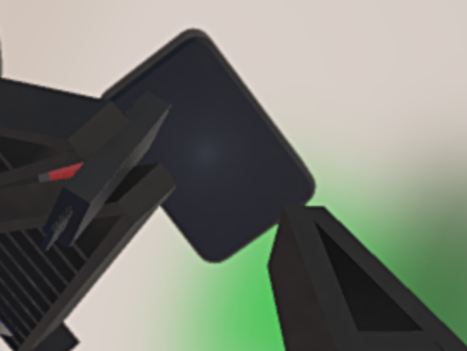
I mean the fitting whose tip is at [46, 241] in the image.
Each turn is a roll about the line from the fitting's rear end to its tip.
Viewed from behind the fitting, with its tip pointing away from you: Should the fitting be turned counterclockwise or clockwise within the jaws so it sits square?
counterclockwise
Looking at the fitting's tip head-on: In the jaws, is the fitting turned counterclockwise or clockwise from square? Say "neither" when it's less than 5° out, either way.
counterclockwise
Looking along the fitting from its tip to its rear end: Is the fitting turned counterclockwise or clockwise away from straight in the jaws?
counterclockwise
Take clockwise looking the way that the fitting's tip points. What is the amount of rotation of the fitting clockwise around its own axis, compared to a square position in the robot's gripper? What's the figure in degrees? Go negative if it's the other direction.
25
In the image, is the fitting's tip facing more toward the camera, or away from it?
toward
